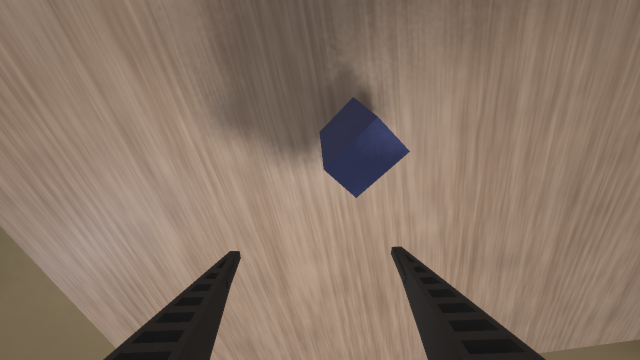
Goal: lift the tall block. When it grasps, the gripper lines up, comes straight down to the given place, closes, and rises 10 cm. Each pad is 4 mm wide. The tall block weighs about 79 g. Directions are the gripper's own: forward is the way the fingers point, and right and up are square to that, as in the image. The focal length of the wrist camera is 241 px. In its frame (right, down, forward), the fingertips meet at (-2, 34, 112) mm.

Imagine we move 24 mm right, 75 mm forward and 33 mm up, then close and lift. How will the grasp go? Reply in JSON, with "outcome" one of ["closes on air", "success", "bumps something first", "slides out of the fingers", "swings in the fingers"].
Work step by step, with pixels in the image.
Open fingertips: (297, 137) and (398, 136)
Their height above the table: 44 mm
Way in: clear.
The fingers overlap it by 39 mm from their tips.
Width at the pads: 44 mm
Once gripped, the pads press on it about 10° from head-on.
Weight: about 79 g
Center of mass: (354, 139), 4 mm horizontally from the middle of where it's gripped
The pads can hold that.
Answer: {"outcome": "success"}

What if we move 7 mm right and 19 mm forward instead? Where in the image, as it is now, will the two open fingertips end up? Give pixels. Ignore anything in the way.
(263, 228) and (394, 225)

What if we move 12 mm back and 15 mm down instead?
(238, 301) and (395, 296)
